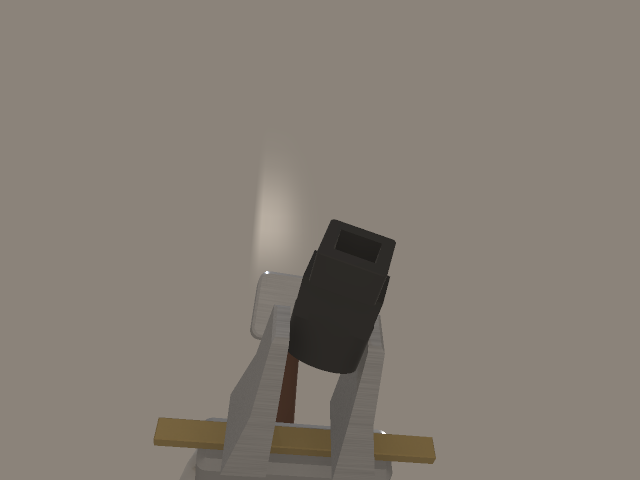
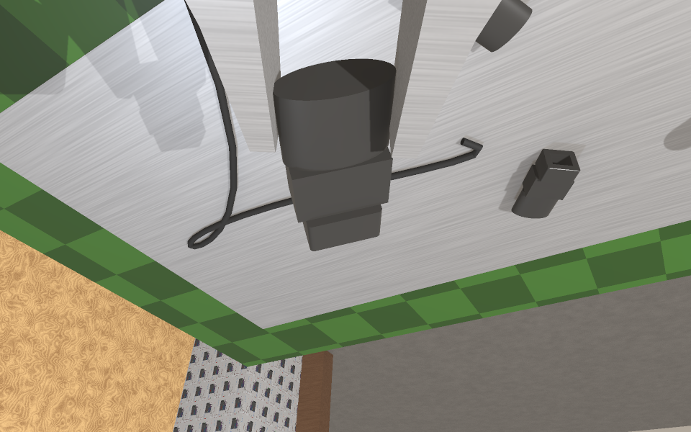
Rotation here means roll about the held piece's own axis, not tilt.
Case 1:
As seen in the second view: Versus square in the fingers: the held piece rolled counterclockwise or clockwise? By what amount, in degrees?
Counterclockwise, 16°

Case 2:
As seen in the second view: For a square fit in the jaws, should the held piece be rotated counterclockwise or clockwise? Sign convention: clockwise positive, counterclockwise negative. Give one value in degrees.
+16
